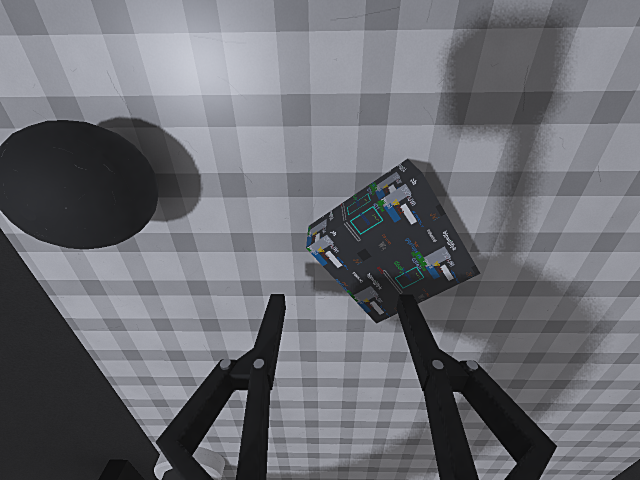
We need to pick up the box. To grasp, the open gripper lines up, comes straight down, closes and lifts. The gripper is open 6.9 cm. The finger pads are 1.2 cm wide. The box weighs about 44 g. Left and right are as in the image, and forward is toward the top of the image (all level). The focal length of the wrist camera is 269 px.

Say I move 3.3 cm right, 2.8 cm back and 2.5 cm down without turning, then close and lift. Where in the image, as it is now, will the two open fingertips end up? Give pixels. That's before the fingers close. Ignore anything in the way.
(336, 306) and (428, 306)

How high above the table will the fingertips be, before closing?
1.7 cm

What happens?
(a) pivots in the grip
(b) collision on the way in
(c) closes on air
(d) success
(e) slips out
e
